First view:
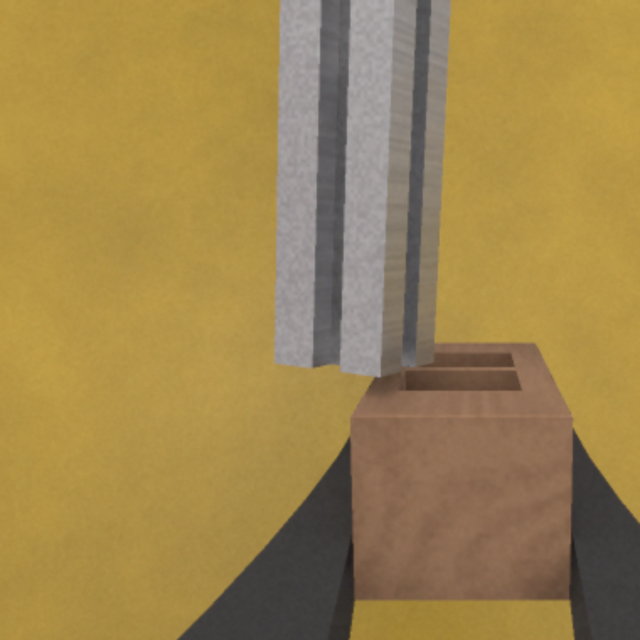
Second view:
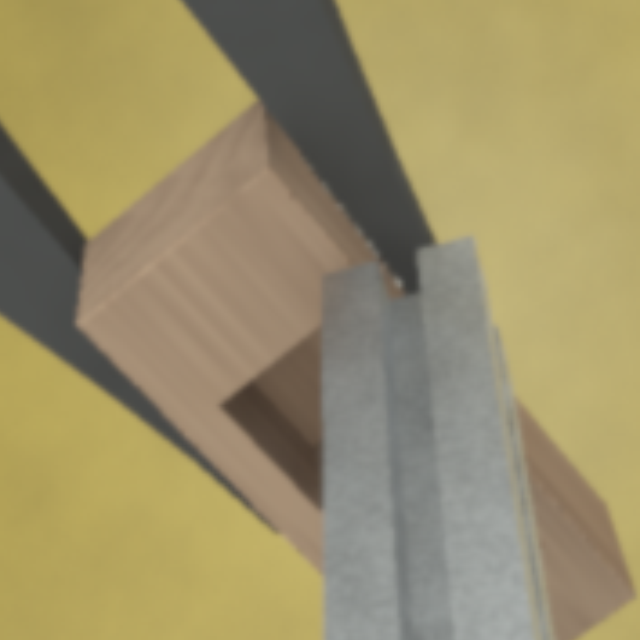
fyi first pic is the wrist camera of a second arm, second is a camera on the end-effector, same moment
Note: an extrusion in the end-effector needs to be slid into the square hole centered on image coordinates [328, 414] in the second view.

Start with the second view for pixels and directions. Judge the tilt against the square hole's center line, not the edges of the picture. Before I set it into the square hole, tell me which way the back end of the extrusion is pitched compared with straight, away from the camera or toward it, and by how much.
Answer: Away from the camera by 1.5°
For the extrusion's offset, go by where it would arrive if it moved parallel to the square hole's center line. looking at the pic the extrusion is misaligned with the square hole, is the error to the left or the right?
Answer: to the right
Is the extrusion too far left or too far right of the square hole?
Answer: right
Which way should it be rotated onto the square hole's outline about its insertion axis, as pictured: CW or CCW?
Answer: CCW
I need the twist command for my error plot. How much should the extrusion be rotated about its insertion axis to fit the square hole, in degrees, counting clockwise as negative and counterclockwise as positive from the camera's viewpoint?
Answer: 22.9°
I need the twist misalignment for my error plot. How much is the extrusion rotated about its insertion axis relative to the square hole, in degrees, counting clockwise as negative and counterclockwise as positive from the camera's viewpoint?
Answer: -22.9°
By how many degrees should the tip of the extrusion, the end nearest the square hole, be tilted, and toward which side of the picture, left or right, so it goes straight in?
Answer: 2.8° to the left
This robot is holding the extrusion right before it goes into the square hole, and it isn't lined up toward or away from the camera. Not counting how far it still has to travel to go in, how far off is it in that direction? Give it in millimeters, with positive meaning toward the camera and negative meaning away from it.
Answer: +12.2 mm
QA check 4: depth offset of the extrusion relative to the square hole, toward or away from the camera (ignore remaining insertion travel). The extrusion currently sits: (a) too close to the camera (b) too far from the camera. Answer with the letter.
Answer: a
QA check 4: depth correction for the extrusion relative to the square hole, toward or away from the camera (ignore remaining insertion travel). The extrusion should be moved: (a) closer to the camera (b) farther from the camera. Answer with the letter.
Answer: b
